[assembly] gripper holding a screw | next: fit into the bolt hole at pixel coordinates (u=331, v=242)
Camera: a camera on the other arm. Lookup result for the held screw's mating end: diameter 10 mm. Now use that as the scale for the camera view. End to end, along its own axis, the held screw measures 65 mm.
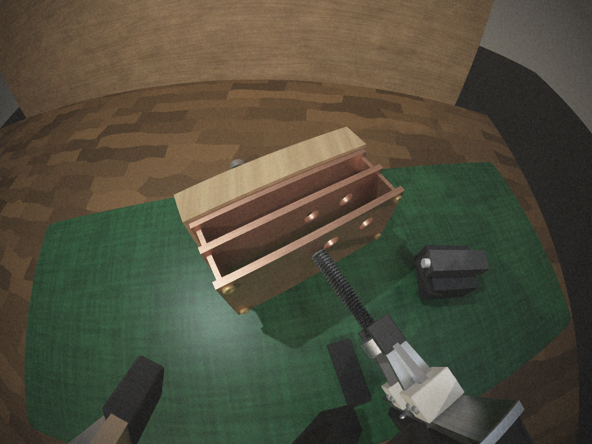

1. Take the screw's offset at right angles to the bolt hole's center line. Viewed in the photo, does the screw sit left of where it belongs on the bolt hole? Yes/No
Yes
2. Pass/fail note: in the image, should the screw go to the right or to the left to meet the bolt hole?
To the right
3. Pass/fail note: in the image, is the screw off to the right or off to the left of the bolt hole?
Off to the left
